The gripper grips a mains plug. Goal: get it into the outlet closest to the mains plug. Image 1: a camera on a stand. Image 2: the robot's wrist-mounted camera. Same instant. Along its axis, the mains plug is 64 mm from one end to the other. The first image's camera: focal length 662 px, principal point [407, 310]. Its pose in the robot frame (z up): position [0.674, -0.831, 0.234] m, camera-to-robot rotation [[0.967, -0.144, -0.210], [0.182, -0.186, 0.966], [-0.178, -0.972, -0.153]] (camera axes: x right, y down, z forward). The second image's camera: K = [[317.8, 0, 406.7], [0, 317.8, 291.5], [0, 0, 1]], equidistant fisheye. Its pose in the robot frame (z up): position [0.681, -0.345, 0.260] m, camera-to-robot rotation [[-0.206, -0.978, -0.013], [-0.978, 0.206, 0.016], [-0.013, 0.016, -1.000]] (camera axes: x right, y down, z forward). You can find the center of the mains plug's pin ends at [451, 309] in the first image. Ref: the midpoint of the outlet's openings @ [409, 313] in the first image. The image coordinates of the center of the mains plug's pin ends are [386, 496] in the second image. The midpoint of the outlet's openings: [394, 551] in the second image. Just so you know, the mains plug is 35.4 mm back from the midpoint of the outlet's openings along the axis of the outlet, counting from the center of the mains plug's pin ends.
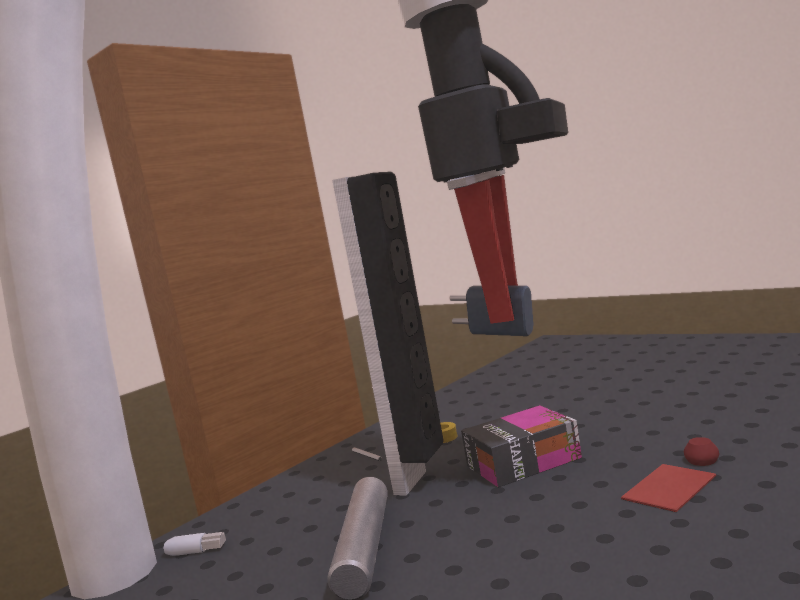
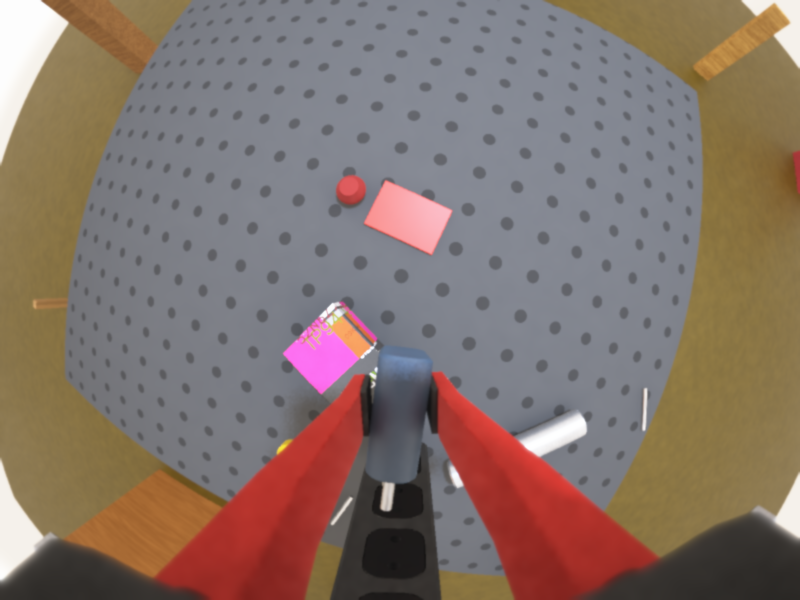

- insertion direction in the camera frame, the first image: [-0.91, 0.10, 0.41]

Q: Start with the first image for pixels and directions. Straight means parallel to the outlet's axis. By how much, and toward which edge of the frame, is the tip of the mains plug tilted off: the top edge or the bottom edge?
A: 7° toward the top edge

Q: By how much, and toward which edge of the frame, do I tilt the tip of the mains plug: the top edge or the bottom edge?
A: 7° toward the bottom edge
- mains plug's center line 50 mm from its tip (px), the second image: [400, 386]
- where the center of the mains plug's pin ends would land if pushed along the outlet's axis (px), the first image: [411, 314]
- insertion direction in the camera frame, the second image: [0.00, 1.00, 0.02]

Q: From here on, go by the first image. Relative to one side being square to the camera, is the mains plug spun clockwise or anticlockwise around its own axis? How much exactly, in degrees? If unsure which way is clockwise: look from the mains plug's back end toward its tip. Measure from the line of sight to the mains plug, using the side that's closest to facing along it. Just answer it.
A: anticlockwise, 16°
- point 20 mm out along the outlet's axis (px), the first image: [432, 311]
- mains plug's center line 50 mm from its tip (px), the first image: [511, 310]
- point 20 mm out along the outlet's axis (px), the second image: [393, 523]

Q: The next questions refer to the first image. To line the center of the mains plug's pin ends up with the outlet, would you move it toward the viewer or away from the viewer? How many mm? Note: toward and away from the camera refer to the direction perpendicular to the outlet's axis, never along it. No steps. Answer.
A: toward, 3.2 mm

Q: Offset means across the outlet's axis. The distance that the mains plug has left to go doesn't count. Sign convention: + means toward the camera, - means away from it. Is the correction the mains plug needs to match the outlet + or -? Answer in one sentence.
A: The correction is +.

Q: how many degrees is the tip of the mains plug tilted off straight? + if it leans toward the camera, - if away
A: -6°
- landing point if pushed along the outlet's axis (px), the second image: [388, 550]

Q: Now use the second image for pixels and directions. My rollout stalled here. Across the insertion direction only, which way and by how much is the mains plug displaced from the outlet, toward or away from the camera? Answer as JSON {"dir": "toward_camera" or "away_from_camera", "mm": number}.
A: {"dir": "away_from_camera", "mm": 1.2}

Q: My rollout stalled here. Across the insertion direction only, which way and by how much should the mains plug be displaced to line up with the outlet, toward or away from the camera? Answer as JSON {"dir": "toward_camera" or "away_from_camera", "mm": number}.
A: {"dir": "toward_camera", "mm": 1.2}

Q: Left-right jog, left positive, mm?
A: -2.9 mm
